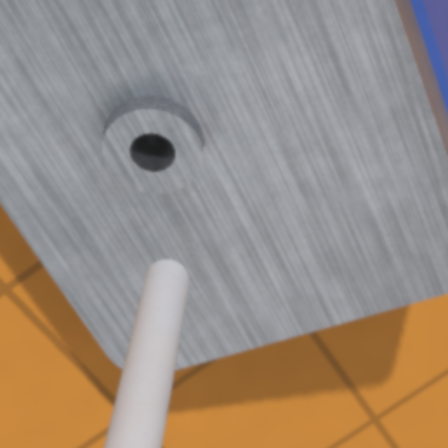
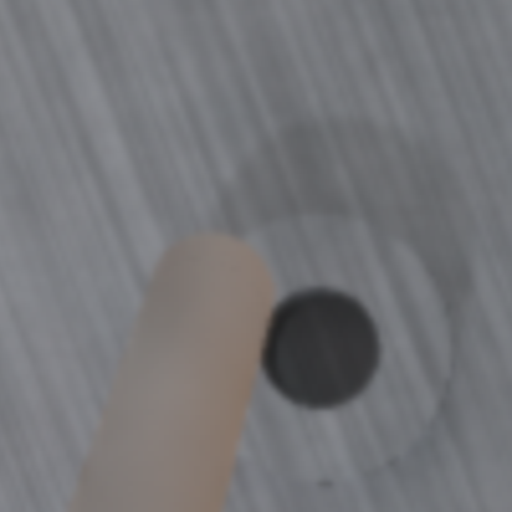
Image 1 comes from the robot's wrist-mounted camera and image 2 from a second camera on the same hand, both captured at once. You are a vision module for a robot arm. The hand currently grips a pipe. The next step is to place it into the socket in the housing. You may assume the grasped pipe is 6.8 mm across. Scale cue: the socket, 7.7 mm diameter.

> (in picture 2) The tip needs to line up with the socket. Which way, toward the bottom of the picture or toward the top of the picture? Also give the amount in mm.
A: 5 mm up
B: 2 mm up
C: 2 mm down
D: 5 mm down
C
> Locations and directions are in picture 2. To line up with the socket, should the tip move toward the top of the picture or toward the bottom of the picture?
down
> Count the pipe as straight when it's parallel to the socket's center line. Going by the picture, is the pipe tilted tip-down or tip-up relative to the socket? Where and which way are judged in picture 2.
tip-up
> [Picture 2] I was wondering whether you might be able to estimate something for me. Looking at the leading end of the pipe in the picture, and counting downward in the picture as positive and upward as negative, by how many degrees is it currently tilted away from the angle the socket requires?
-19°
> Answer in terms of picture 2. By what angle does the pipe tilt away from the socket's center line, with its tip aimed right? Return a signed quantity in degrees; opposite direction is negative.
0
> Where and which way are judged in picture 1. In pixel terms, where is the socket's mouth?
[152, 152]
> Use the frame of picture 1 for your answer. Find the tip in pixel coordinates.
[167, 280]
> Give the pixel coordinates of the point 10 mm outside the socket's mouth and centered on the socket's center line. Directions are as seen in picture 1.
[148, 191]
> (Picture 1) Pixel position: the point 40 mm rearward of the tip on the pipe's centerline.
[142, 401]
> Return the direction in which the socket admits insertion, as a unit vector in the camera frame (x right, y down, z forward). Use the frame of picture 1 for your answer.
[0.00, -0.81, 0.59]
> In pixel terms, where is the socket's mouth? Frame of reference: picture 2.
[319, 348]
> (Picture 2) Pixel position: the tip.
[212, 292]
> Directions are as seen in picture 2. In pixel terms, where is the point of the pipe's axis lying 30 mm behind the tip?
[159, 468]
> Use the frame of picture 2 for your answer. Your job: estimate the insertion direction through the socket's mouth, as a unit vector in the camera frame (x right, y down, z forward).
[0.00, -0.07, 1.00]
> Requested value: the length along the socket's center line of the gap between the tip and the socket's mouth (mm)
29 mm
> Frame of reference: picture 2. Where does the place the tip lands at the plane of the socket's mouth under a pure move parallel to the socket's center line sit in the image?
[256, 318]
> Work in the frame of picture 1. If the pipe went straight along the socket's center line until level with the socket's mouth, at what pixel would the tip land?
[177, 162]
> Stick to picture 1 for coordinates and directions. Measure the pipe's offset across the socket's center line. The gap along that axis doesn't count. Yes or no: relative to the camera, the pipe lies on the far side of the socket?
Yes
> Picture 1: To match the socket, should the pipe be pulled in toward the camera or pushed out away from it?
Pulled in
